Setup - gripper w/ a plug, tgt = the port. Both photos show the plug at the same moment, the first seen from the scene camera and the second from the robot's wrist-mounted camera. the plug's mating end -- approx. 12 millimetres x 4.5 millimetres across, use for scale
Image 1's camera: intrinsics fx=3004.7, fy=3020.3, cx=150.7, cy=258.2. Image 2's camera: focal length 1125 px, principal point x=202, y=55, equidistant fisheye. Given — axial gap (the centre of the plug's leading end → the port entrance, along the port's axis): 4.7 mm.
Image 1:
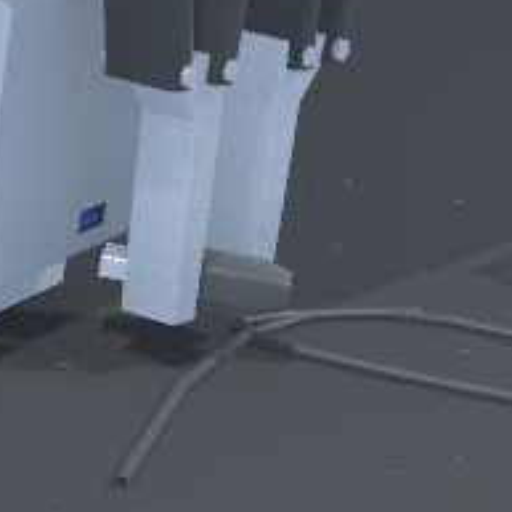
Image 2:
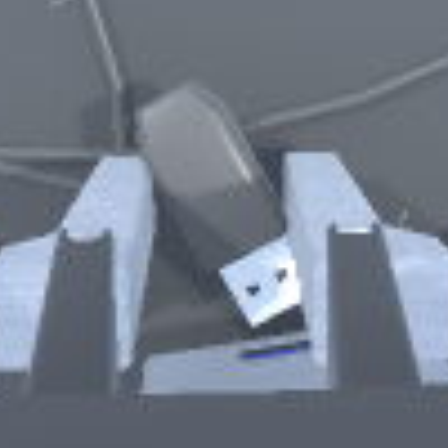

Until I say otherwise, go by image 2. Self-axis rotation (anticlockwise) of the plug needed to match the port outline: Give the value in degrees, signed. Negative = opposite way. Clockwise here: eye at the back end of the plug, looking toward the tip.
1
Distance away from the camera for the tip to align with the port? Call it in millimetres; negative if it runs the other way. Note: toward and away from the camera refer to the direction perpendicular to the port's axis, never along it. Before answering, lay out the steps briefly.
Image 2: tip at x=283, y=306, port at x=278, y=350
Image 1: tip at x=102, y=259, port at x=92, y=217
Let g be the gap along the axis, d the offset away from image 2's camera, and s the offset to the right in image 2
s ≈ 1.9 mm
In image 2 it looks 7.1 mm out along the axis: 0.93 g + 0.36 d = 7.1
In image 1 it looks 7.8 mm across the axis (down is positive): 0.96 d + 0.27 s = 7.8
Solving: g = 4.7 mm, d = 7.6 mm
Answer: -7.6
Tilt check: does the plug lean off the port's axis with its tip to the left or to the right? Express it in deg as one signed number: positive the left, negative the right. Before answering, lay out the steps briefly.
Tip at x=283, y=306
30 mm back along its center line: x=195, y=152
If it were straight, that would be at x=255, y=132
The difference has a component of 63.0 px to the left
At about 6.21 px/mm, that's 63.0 / 6.21 = 10.1 mm
Its back end leans asin(10.1 / 30) = 20° that way, so its tip points to the right
Answer: -20
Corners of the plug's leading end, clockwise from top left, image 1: x=106, y=241, x=103, y=262, x=97, y=276, x=101, y=256
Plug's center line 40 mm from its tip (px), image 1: x=288, y=291
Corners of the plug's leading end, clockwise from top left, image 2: x=251, y=318, x=314, y=285, x=316, y=293, x=252, y=327
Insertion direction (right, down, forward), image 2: [0.16, 0.98, 0.10]
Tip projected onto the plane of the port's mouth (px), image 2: x=287, y=332
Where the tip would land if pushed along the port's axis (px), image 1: x=82, y=253
